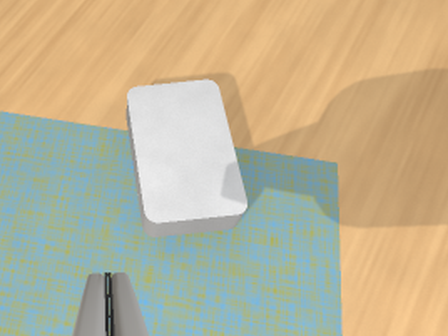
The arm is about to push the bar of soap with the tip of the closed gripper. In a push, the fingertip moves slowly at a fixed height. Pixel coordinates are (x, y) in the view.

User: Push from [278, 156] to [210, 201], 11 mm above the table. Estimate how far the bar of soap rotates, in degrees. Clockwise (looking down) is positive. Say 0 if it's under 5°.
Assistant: 26

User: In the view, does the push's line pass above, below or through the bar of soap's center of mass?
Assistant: Below it

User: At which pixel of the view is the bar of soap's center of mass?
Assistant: [181, 155]

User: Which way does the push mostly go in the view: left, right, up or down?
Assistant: left
